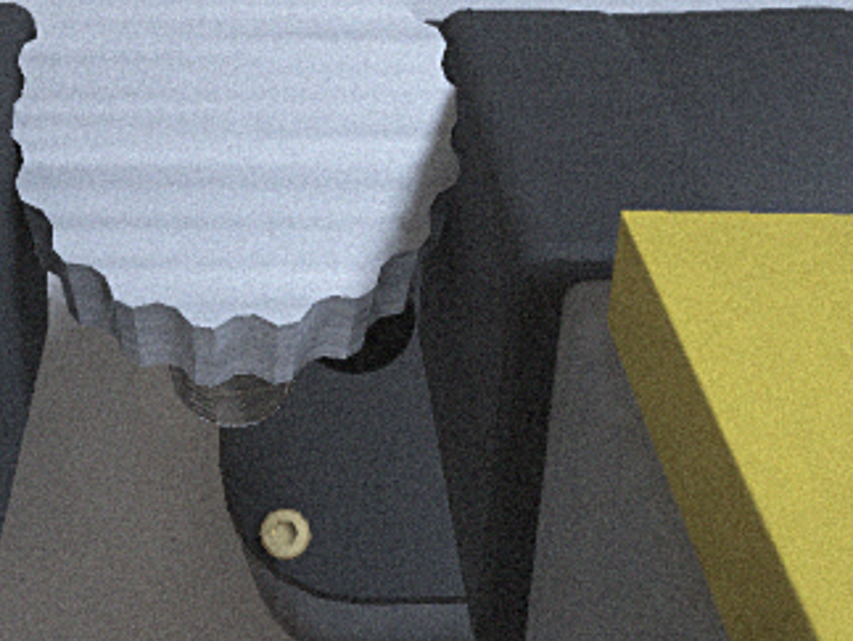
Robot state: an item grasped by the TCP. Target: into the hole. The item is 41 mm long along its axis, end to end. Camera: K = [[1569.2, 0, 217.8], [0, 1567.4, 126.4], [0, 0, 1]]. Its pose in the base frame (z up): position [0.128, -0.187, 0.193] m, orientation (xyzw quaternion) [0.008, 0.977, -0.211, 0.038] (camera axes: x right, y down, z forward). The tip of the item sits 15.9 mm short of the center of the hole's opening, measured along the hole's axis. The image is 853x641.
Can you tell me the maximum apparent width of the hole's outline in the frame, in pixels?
121
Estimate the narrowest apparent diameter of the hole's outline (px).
114
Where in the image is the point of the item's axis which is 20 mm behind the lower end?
(234, 265)
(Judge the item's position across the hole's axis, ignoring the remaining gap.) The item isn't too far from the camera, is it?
No, it isn't.
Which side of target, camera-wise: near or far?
Near.
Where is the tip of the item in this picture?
(233, 365)
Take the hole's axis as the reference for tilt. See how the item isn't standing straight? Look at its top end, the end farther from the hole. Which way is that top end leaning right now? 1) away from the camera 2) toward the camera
1
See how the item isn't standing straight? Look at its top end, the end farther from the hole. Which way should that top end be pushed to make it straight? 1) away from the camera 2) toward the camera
2
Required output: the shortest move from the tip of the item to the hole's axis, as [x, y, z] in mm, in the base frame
[-9.5, -8.7, 0.0]
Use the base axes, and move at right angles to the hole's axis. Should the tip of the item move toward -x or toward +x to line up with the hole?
-x
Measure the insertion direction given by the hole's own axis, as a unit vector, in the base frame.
[0.00, 0.00, -1.00]
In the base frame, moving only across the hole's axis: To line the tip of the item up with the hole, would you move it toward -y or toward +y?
-y
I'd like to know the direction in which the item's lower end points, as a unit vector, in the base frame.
[0.07, 0.05, -1.00]
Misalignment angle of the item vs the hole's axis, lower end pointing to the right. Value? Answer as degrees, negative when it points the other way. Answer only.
-4
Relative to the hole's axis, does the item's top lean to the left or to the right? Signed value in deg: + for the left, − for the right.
-4
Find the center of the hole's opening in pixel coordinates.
(355, 315)
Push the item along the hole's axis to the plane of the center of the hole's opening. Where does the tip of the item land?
(246, 416)
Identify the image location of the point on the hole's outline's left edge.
(295, 321)
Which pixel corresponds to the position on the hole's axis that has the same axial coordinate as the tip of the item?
(355, 254)
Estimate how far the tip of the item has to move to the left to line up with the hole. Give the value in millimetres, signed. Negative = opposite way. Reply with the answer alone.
-10.2
